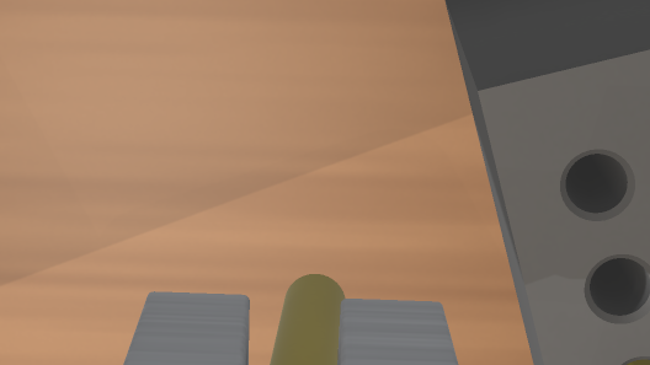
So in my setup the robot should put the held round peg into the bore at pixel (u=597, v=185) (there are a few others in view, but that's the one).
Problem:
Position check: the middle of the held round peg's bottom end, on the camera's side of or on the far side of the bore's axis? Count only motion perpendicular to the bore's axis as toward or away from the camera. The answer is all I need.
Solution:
Far side

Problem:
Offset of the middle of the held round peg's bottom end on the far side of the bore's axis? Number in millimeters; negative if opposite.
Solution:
3

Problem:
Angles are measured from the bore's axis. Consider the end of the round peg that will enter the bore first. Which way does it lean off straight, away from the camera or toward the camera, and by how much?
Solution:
Away from the camera, 5°

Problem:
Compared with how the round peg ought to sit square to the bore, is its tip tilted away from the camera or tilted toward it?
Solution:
Away from the camera

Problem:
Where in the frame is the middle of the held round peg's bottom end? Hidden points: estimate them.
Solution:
(315, 302)

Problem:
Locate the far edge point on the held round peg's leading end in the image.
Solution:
(320, 327)

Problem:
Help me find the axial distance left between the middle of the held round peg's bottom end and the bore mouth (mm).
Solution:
11

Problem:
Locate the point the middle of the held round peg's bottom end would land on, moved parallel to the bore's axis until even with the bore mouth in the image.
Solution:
(319, 262)
